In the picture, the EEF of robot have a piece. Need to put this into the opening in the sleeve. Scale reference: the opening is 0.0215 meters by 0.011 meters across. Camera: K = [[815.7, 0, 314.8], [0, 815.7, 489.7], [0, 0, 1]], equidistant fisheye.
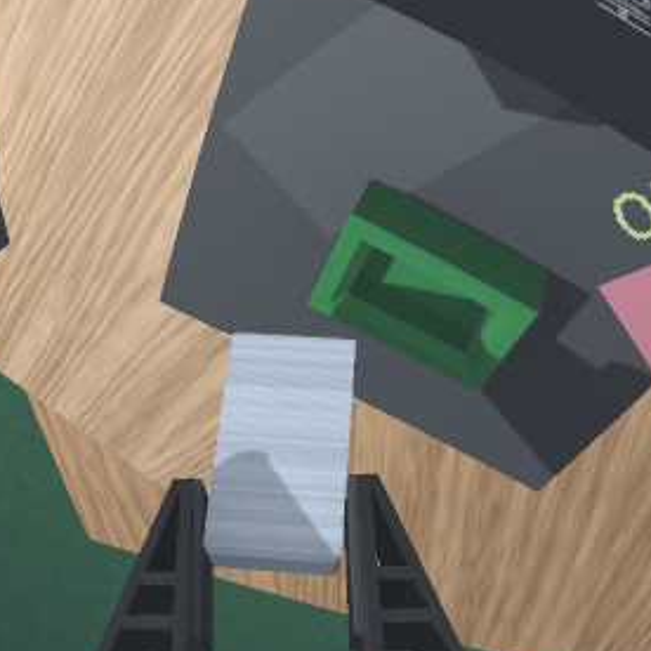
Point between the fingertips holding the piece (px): (276,494)
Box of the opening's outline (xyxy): [343, 253, 495, 362]
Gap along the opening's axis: 12.3 mm
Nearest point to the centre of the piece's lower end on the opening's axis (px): (398,362)
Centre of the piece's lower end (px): (295,345)
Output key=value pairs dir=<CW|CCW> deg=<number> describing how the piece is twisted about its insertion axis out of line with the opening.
dir=CCW deg=17
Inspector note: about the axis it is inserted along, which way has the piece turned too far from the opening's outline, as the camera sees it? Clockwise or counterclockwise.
counterclockwise
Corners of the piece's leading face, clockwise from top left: (240,331), (349,338), (348,358), (243,352)
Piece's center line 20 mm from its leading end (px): (282,466)
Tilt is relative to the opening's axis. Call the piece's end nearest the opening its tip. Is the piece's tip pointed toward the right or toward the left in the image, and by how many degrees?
Toward the left, 17°
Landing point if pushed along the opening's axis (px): (321,294)
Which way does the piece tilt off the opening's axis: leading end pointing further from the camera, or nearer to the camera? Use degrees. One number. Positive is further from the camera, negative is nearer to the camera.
-10
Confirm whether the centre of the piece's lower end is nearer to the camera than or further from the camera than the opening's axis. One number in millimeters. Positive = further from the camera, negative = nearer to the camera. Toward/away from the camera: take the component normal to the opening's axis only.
5.5
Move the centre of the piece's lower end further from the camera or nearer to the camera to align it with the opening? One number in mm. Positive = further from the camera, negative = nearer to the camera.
-5.5
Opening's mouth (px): (418,309)
